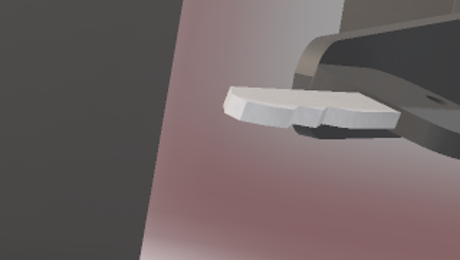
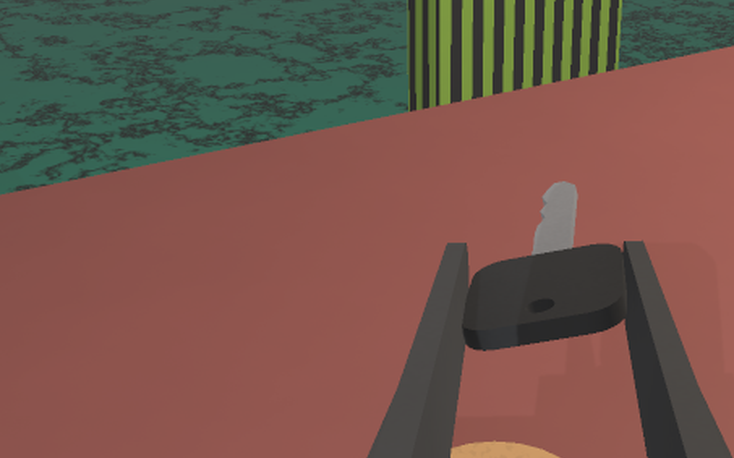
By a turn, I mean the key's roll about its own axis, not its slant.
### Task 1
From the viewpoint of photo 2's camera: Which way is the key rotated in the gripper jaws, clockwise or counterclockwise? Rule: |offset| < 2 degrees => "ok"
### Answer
Counterclockwise
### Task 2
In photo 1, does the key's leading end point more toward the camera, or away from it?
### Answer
Toward
